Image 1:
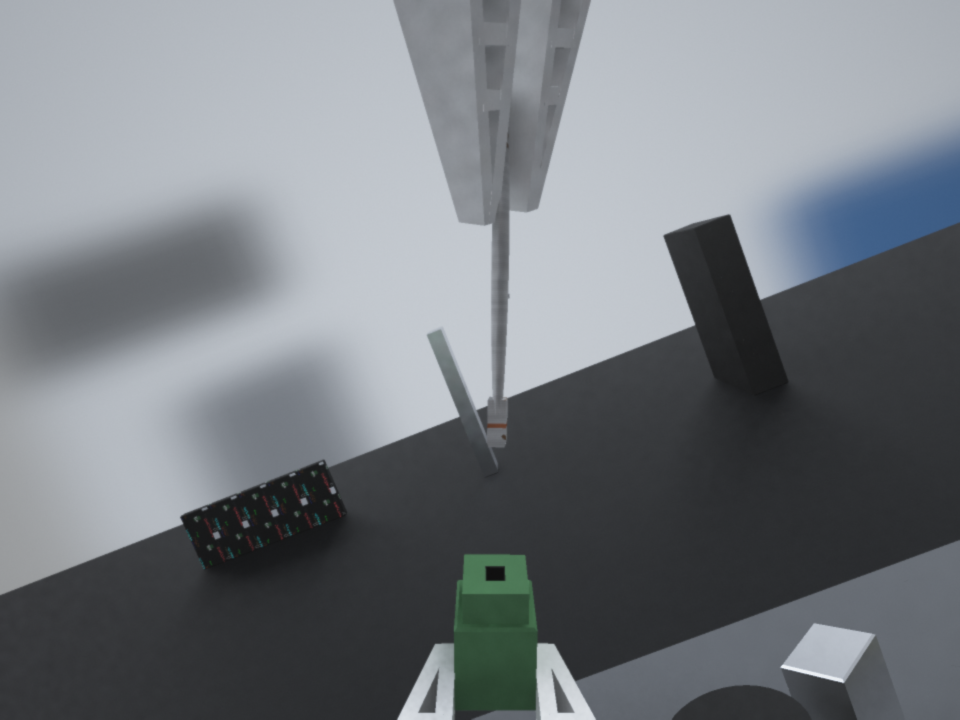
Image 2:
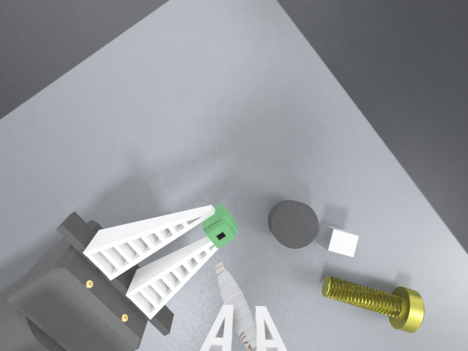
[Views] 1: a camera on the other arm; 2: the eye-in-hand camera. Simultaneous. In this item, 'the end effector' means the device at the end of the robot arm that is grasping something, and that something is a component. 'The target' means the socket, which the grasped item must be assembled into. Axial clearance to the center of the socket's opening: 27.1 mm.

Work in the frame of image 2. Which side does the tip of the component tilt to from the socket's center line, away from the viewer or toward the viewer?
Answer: away
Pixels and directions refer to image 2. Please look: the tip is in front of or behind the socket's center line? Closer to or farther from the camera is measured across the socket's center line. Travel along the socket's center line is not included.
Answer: behind
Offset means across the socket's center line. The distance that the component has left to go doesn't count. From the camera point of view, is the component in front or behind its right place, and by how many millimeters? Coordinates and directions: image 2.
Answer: Behind, 1.7 mm
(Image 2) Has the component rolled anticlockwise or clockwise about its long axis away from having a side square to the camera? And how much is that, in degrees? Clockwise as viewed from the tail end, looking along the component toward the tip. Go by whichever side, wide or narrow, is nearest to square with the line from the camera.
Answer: Hard to tell from this view: probably between 16° clockwise and 20° anticlockwise. I'd look again from closer, or from another side.
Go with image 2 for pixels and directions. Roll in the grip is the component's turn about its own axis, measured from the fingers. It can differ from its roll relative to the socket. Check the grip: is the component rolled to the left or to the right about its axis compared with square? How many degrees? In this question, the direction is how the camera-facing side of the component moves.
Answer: left, 32°
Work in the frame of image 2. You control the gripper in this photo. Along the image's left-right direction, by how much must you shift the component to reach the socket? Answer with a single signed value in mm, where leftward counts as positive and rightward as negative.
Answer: -2.7 mm
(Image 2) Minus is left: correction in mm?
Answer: 2.7 mm
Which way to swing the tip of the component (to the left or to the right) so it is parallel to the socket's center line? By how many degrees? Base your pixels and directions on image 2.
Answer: right, 10°
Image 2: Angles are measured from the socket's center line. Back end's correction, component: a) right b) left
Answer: b
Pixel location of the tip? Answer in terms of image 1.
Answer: (497, 445)
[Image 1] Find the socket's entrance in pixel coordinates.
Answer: (495, 573)
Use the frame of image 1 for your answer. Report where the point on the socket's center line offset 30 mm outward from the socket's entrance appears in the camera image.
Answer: (496, 423)
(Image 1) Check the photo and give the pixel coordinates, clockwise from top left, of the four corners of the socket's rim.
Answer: (486, 566), (503, 566), (504, 580), (486, 580)
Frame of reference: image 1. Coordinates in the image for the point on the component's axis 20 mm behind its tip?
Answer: (499, 330)
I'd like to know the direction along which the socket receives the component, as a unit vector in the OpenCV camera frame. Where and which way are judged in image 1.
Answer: [0.00, 0.97, 0.24]
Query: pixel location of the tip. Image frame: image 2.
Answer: (219, 265)
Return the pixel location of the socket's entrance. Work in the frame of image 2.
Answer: (221, 236)
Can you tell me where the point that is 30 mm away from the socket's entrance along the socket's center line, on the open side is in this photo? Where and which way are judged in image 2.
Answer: (224, 265)
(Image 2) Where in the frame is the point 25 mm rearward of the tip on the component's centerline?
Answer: (230, 293)
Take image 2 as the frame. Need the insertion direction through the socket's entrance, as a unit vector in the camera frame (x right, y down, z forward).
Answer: [-0.10, -0.33, 0.94]
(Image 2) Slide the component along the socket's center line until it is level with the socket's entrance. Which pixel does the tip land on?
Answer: (216, 239)
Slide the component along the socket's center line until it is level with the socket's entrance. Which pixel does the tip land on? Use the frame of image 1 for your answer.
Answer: (496, 582)
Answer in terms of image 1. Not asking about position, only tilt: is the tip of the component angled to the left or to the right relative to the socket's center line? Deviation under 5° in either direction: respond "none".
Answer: none
